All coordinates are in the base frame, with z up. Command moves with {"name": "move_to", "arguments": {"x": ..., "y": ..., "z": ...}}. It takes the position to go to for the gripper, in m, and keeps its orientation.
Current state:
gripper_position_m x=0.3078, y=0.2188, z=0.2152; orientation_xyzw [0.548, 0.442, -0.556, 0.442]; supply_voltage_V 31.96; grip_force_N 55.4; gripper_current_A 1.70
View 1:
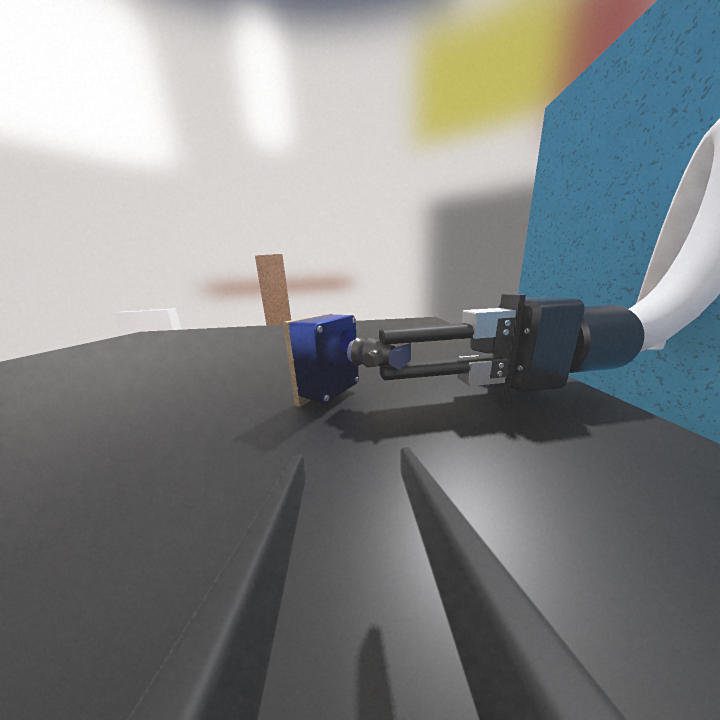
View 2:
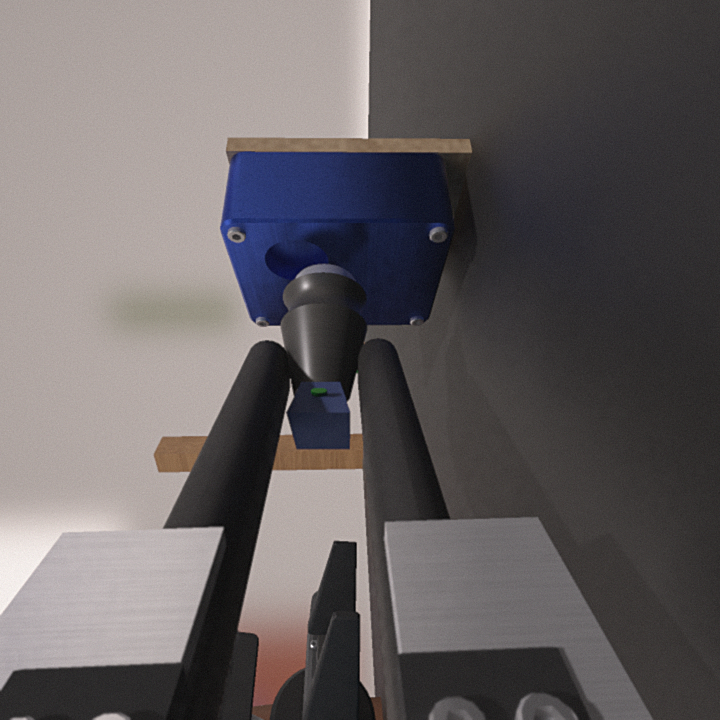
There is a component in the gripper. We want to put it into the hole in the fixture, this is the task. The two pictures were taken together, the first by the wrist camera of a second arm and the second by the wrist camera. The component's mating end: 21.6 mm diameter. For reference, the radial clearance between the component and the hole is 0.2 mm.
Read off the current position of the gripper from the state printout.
x=0.3078, y=0.2188, z=0.2152
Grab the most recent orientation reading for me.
[0.548, 0.442, -0.556, 0.442]
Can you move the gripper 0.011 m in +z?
{"name": "move_to", "arguments": {"x": 0.3078, "y": 0.2188, "z": 0.2262}}
